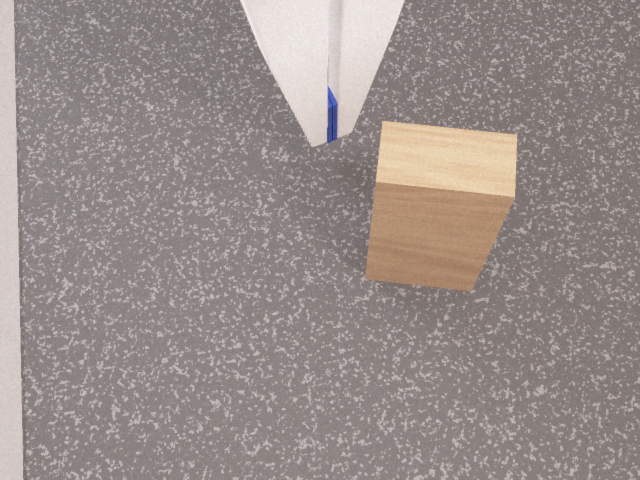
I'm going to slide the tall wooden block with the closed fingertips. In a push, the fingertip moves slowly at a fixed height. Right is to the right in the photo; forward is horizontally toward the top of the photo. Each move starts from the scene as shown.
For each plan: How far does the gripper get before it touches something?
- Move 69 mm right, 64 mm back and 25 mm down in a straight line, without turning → About 37 mm
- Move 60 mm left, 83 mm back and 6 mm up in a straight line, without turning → All the way
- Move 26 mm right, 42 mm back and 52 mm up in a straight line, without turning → About 51 mm
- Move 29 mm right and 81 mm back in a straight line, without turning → About 34 mm
